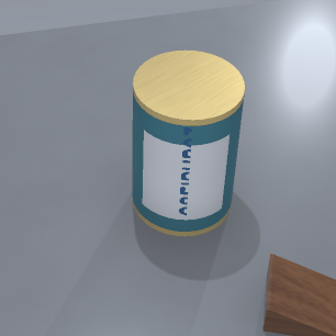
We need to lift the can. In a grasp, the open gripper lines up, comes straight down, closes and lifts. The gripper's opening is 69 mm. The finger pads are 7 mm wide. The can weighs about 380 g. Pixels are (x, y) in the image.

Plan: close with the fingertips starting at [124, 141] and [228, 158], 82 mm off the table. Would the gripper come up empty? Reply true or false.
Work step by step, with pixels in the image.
Way in: clear.
The fingers overlap it by 28 mm from their tips.
They meet a corner or a slope.
That's too steep for friction to hold.
Answer: true
